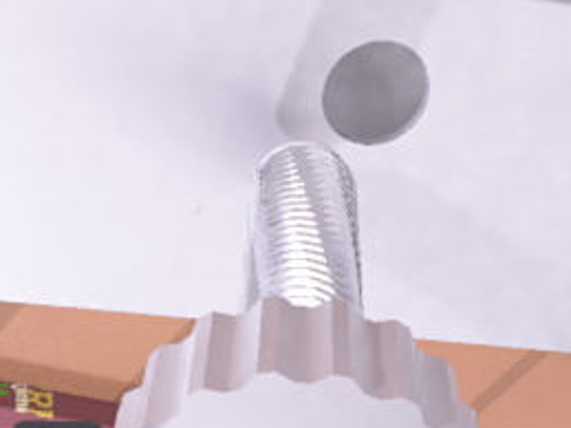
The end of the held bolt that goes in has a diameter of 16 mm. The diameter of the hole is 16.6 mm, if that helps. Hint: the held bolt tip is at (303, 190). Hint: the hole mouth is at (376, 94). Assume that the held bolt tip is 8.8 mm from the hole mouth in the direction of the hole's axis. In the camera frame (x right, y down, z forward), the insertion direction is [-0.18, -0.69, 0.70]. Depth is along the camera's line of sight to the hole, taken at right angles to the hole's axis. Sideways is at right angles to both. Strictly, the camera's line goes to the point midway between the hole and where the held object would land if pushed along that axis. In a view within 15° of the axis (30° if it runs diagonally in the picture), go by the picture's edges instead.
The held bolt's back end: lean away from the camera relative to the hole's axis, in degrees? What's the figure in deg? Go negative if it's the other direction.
-12
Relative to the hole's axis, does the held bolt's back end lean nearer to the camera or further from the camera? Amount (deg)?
nearer, 12°
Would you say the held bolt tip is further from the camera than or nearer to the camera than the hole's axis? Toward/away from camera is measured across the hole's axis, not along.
further
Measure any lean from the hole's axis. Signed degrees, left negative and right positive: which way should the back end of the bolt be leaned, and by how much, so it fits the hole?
+7°
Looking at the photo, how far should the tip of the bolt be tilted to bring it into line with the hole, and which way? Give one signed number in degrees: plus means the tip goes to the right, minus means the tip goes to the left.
-7°
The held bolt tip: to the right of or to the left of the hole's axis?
left
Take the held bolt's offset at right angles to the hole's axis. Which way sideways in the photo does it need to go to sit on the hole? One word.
right
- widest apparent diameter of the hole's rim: 113 px
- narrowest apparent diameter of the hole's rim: 99 px
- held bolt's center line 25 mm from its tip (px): (301, 261)
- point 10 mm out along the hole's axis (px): (391, 126)
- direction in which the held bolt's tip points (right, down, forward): [0.01, -0.59, 0.81]
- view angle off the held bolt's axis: 22°
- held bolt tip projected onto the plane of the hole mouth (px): (292, 161)
